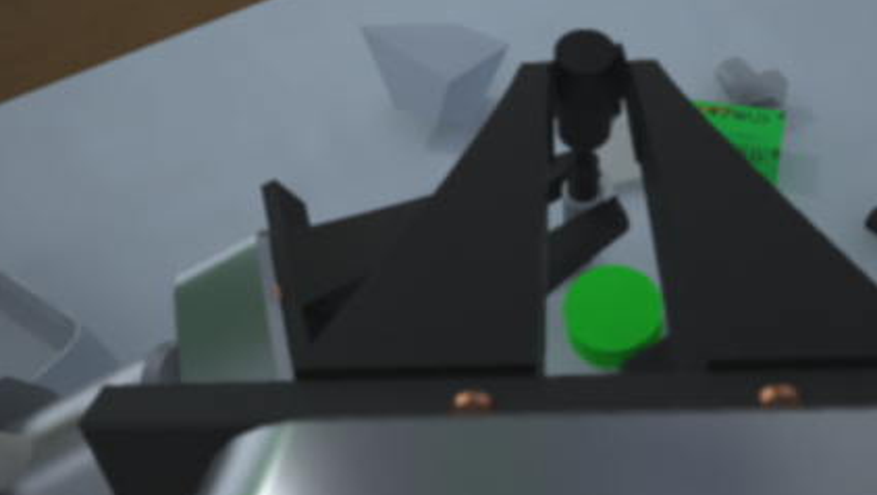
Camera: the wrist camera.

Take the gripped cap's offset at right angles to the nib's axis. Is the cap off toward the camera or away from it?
toward
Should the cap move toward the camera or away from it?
away
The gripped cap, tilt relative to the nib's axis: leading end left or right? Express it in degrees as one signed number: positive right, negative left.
0
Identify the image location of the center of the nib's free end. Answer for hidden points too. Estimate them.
(584, 141)
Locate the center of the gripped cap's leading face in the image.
(584, 130)
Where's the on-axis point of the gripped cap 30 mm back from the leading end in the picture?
(584, 54)
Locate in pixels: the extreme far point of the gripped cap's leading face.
(584, 109)
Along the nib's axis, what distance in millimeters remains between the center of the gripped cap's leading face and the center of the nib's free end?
8 mm
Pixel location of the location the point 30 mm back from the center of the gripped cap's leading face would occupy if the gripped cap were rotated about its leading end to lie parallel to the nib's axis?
(584, 54)
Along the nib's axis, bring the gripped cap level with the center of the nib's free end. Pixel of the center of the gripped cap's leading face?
(583, 147)
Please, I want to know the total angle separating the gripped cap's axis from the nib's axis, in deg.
0°
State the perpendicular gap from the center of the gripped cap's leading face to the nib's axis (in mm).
2 mm
